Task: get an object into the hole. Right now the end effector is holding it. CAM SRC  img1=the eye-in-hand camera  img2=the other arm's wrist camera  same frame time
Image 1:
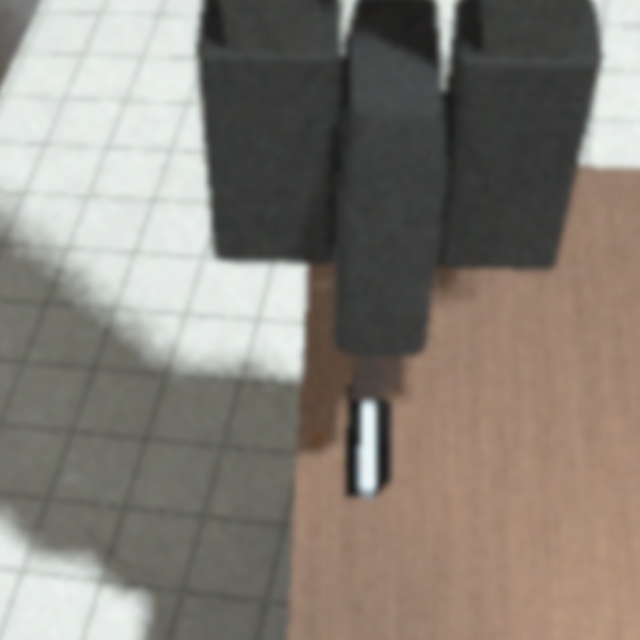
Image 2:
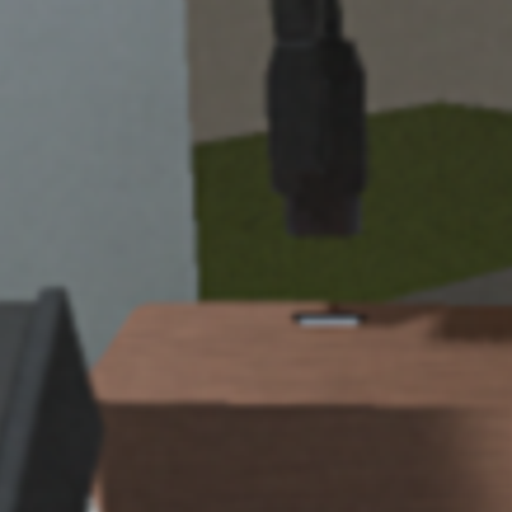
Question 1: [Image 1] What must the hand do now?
It's lined up and straight, so slide it straight in.
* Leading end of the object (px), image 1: (376, 343)
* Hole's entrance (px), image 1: (368, 440)
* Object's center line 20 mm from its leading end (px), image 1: (386, 201)
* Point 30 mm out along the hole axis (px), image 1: (378, 257)
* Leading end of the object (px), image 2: (323, 233)
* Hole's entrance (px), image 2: (328, 318)
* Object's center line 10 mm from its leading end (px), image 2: (320, 182)
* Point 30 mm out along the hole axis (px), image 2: (319, 168)
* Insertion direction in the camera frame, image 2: [0.00, 0.92, 0.38]
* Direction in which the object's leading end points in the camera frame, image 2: [0.00, 0.92, 0.39]
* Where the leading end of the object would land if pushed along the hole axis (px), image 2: (328, 318)
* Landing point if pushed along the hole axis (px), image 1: (370, 440)
